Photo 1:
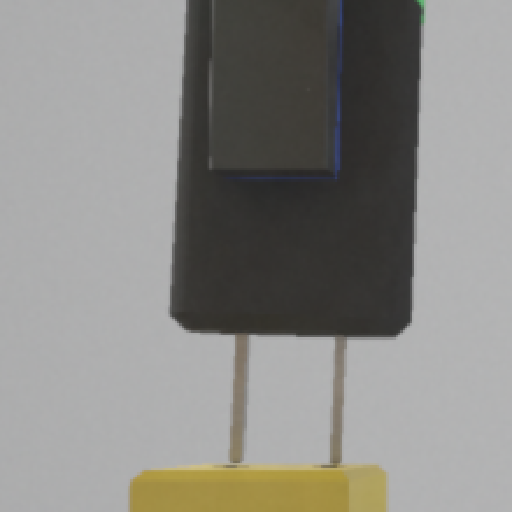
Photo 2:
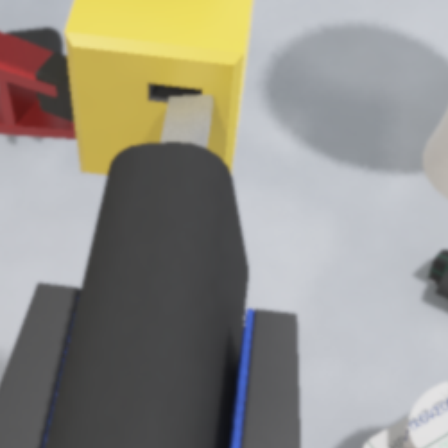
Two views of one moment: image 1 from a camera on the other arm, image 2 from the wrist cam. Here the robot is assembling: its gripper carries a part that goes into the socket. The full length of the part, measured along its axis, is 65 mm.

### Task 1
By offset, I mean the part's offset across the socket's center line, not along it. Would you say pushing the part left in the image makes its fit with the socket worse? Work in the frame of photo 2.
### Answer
No
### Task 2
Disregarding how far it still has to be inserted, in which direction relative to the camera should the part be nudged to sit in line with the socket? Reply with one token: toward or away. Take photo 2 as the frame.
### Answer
away
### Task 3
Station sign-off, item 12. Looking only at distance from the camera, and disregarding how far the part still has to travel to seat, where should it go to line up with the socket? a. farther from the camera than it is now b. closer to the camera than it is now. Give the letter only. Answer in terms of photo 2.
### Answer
a
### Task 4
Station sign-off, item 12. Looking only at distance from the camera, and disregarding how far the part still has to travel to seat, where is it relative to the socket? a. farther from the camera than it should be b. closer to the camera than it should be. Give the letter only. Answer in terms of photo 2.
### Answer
b
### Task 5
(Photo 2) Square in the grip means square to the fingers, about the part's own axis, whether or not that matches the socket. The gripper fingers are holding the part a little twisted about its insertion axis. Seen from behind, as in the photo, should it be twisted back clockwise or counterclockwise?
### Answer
Clockwise
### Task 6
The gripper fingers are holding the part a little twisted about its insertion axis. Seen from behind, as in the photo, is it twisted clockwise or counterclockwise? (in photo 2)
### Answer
Counterclockwise
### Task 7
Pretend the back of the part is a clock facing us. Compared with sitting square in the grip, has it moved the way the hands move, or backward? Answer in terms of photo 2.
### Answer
It has moved backward, 12°.
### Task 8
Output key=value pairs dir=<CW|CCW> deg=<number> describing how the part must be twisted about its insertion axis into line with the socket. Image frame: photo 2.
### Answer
dir=CW deg=12
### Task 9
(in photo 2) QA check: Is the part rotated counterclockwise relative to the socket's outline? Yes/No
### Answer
Yes
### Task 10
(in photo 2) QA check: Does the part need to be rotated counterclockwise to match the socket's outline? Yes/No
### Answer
No
